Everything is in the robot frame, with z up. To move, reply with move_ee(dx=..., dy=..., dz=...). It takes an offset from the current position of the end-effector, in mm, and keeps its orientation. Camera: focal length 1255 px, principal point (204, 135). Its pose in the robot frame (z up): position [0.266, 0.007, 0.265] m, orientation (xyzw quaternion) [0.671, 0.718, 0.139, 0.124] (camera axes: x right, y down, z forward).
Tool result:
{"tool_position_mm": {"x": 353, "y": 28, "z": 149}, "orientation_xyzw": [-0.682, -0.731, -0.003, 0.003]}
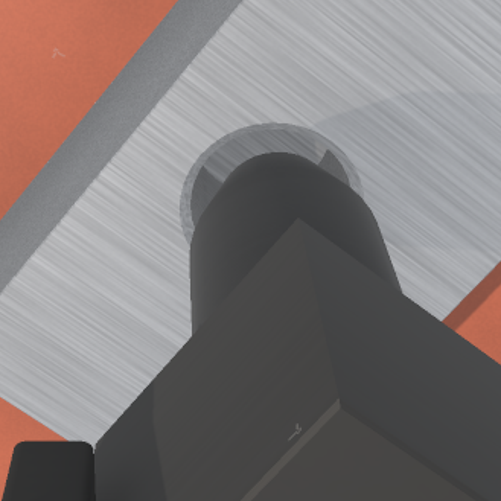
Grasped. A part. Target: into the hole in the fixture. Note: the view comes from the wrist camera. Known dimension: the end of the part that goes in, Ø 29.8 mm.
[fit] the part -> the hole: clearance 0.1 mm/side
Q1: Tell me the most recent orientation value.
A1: [-0.682, -0.731, -0.003, 0.003]
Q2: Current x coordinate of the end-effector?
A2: 353
